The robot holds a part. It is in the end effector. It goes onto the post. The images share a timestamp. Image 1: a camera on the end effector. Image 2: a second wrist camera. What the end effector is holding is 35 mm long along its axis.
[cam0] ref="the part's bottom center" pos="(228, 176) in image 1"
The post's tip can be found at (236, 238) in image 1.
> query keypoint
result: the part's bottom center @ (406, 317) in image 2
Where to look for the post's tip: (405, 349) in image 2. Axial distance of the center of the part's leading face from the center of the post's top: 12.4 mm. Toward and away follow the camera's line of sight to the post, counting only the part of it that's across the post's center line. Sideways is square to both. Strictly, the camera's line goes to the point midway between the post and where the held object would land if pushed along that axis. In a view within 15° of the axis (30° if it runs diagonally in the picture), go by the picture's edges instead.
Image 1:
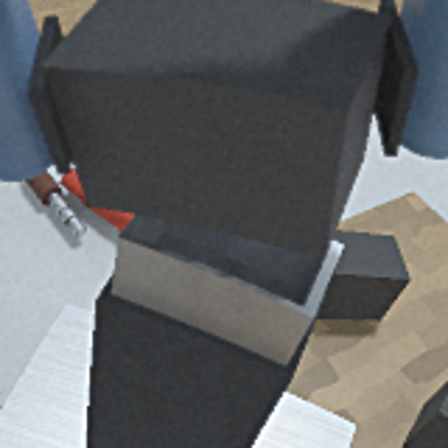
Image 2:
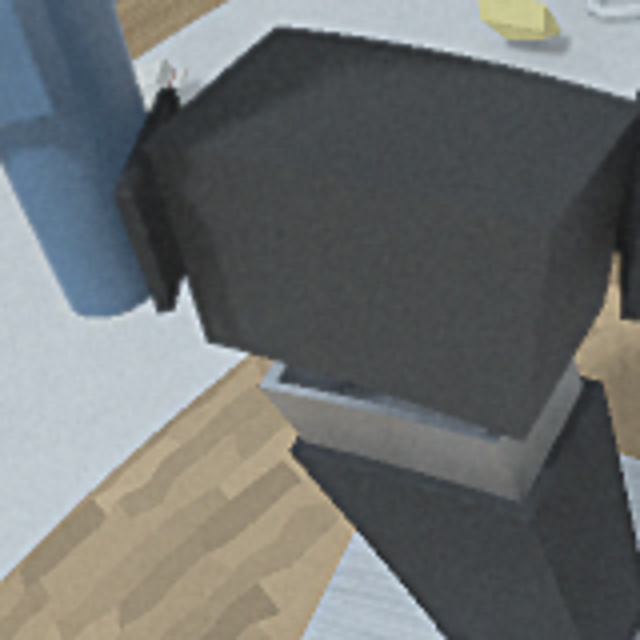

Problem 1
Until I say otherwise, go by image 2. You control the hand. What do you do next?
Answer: Swing the part's rear end 16.0 degrees to the left, pivoting on its bottom. Move the part 2.2 mm to the left and 5.5 mm away from the viewer. Then push it straight on.

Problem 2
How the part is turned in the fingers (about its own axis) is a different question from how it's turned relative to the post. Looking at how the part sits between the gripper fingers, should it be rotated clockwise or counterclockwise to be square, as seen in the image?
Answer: Counterclockwise

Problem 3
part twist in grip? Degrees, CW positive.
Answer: +21.8°
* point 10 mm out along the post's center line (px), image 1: (249, 203)
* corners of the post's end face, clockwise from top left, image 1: (166, 171), (344, 245), (313, 317), (118, 237)
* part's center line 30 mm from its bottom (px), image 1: (221, 52)
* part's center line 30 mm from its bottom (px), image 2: (396, 140)
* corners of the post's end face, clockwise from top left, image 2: (328, 274), (564, 319), (496, 444), (258, 386)
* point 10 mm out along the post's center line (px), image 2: (383, 309)
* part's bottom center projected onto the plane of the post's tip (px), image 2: (433, 368)
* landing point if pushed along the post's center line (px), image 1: (214, 221)

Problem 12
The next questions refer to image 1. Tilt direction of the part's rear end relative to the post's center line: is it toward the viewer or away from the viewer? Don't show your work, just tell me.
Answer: toward
